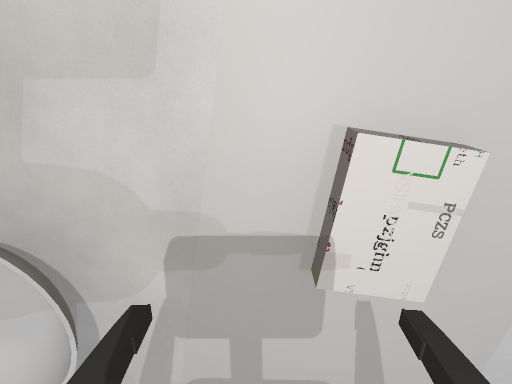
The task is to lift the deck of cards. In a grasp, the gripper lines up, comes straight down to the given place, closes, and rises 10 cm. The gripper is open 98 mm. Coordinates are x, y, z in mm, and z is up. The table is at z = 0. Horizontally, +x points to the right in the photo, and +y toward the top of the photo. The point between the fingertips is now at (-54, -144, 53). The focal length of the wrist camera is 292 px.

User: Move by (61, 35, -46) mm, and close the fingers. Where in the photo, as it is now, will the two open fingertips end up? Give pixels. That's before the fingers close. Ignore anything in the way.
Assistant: (296, 189) and (494, 192)

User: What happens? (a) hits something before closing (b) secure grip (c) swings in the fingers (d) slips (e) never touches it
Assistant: b
